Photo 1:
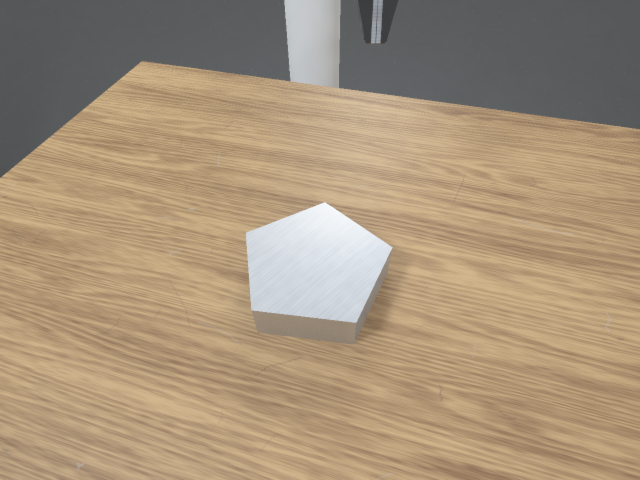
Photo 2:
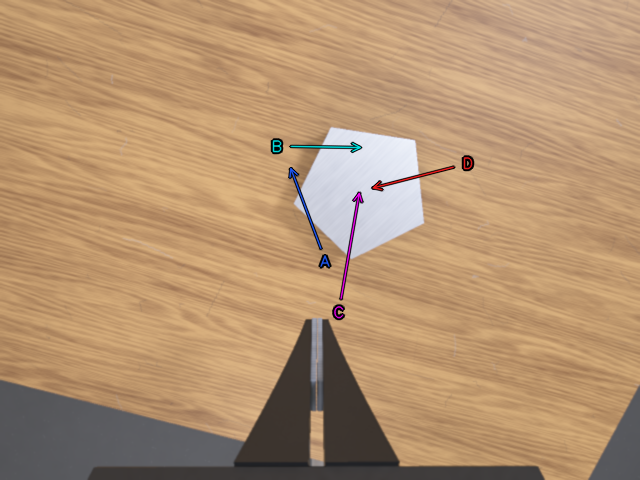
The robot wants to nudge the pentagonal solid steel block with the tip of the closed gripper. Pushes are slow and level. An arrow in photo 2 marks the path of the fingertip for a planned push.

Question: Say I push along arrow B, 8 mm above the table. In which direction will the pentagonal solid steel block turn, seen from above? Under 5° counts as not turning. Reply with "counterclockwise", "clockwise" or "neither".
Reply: clockwise
